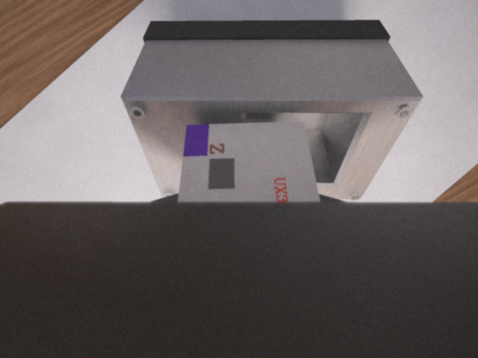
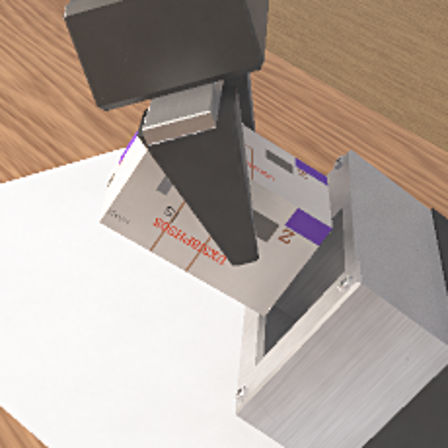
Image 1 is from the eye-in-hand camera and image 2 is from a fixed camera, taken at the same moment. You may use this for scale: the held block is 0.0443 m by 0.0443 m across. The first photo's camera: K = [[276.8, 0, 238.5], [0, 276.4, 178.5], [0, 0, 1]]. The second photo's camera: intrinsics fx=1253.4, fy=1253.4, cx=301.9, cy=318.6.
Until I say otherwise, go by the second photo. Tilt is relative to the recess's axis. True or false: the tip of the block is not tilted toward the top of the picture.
False
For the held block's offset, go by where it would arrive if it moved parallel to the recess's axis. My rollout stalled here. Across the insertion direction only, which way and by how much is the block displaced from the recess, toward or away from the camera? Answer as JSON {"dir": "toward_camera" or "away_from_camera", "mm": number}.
{"dir": "away_from_camera", "mm": 21}
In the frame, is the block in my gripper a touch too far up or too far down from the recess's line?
up
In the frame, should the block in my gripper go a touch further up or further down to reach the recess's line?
down
